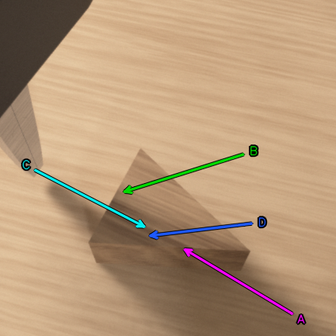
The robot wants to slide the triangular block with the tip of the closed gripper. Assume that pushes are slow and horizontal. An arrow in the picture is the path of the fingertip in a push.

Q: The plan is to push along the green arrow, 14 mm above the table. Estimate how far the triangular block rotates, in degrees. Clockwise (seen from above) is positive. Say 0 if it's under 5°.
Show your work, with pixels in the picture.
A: The push goes from (243, 154) to (124, 191).
In the picture, it goes mostly left.
The center of mass is at (159, 224).
The push's line passes above the center of mass.
Pushing left, above the center of mass, turns it counterclockwise.
Answer: -39
